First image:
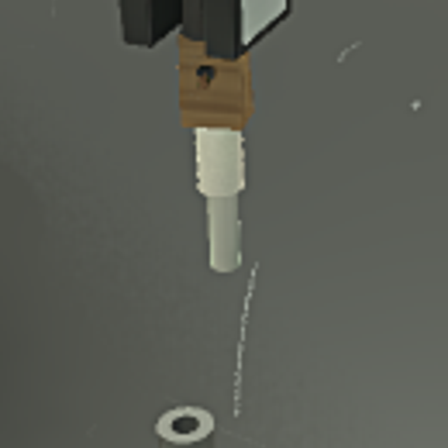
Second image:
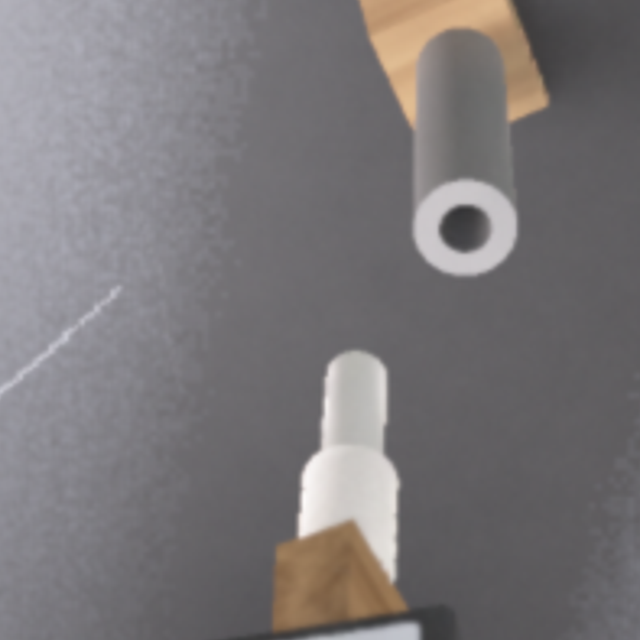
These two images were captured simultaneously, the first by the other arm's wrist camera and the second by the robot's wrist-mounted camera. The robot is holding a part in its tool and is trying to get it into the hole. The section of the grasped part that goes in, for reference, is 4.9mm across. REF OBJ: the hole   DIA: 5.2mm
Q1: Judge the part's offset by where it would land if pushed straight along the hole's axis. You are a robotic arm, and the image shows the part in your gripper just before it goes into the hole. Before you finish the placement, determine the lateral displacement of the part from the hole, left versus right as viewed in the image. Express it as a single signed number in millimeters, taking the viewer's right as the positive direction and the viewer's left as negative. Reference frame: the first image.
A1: +8.8 mm
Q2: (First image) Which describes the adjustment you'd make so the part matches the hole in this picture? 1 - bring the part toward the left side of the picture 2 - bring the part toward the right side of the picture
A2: 1
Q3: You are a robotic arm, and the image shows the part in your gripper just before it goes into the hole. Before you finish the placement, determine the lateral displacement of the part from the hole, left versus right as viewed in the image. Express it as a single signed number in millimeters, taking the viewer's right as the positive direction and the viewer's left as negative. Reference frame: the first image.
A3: +8.8 mm
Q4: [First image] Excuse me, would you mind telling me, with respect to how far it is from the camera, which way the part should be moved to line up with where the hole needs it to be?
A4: Nearer the camera
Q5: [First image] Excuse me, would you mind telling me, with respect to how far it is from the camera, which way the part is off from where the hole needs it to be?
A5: Too far from the camera
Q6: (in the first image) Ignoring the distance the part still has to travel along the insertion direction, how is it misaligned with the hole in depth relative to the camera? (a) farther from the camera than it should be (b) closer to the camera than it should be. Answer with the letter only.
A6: a
